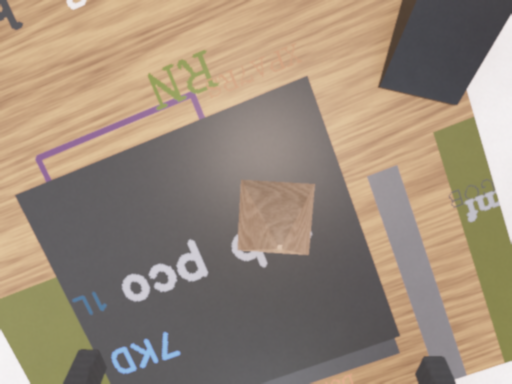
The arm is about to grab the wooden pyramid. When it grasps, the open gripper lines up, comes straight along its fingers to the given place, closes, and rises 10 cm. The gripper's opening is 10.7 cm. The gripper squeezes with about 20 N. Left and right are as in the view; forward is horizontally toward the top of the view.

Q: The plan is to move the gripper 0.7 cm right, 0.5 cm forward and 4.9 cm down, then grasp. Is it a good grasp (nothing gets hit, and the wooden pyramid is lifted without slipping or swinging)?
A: No.

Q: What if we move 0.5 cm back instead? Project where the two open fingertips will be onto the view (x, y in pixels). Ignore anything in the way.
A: [105, 372] and [416, 378]

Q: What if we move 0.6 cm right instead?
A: [121, 358] and [435, 365]
